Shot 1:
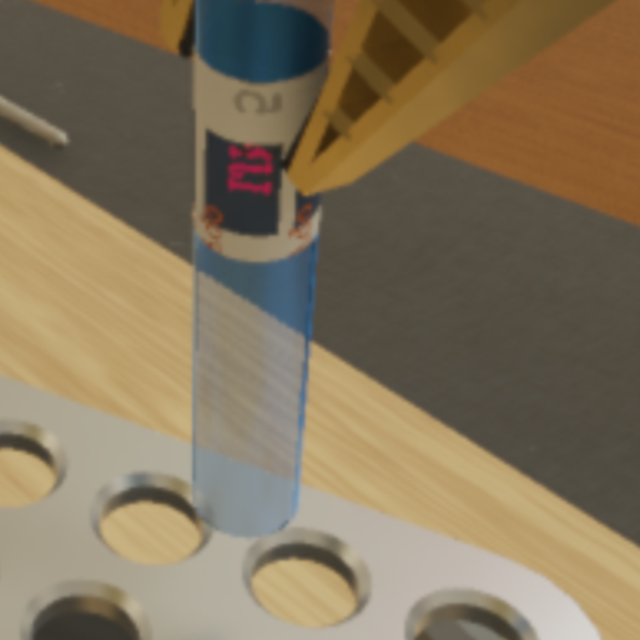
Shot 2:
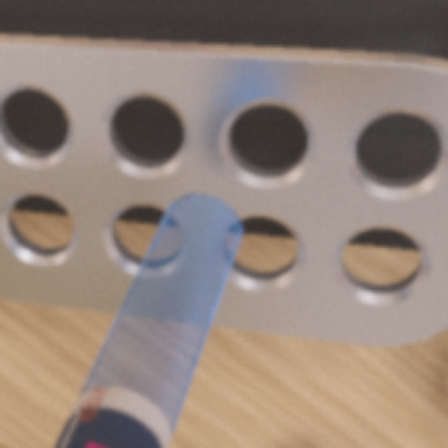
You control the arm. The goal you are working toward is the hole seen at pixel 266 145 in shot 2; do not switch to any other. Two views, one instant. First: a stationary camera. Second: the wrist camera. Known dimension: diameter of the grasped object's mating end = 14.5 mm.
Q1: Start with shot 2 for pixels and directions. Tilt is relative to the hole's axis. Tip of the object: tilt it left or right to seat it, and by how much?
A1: Left by 2°
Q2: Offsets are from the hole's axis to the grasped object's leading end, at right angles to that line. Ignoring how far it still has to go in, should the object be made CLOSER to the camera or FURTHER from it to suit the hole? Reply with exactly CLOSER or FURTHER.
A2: CLOSER
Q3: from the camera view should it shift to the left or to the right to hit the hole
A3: to the right
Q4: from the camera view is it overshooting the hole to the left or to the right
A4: to the left
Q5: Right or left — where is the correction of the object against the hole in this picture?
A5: Right
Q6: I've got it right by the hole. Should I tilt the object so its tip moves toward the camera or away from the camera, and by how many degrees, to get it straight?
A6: Tip away from the camera, 6°
